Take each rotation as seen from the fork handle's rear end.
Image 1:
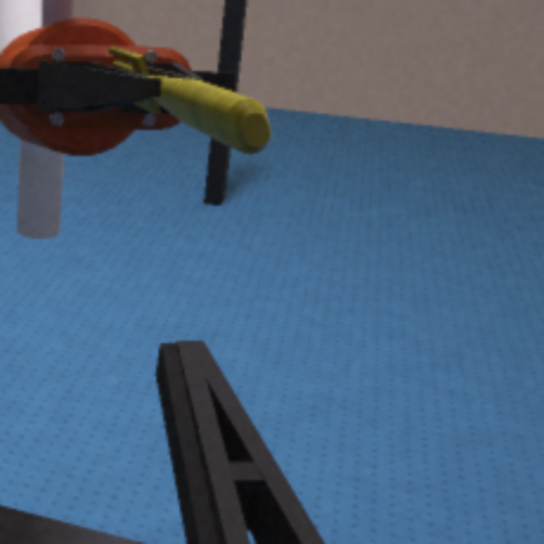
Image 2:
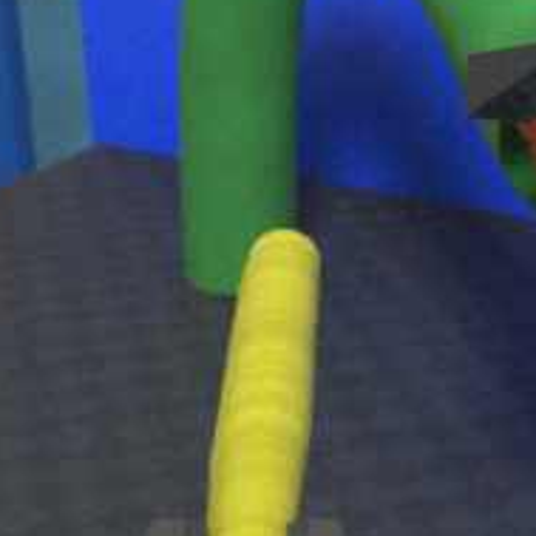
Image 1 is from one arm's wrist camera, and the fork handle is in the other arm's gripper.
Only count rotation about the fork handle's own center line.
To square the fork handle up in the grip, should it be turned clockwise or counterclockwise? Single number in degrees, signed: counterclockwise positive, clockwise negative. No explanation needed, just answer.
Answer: 21
